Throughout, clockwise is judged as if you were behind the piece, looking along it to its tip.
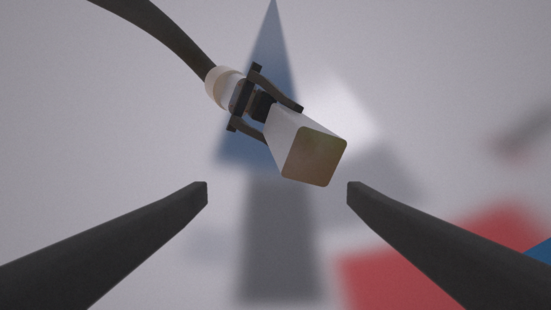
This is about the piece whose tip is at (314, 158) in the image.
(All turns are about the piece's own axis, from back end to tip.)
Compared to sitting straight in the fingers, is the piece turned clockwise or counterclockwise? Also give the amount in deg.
Clockwise, 5 deg
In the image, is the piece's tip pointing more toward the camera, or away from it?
Toward
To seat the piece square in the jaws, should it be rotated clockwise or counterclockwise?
Counterclockwise
